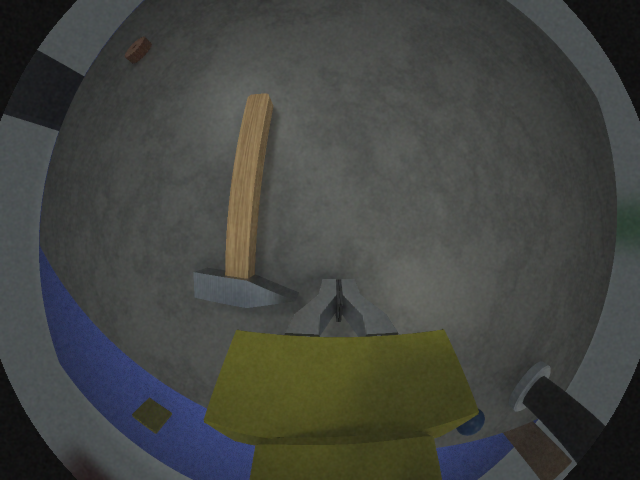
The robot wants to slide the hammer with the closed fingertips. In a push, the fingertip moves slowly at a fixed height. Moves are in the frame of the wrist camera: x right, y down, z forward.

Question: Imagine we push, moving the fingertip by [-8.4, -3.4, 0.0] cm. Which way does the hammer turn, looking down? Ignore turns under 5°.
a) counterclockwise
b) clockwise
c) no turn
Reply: a

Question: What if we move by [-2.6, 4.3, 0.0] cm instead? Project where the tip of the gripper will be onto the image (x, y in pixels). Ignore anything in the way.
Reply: [302, 341]
